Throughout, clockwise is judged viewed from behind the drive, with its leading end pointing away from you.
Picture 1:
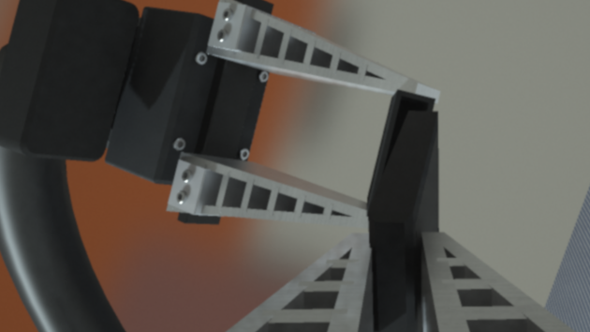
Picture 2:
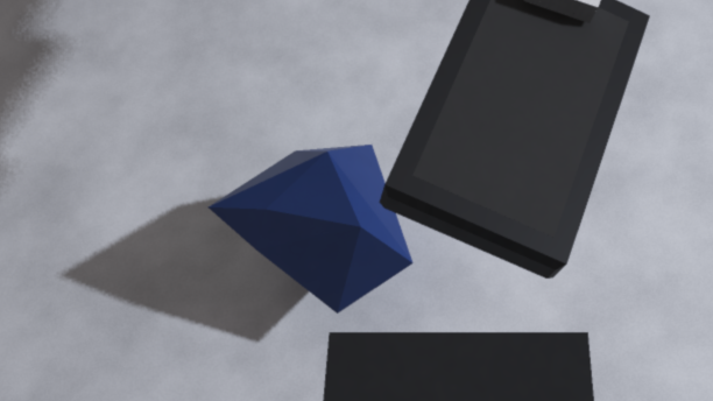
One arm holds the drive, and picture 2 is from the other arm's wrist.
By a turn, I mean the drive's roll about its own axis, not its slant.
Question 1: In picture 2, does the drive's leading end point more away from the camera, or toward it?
toward

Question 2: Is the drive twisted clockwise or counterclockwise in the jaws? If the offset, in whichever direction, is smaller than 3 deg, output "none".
none
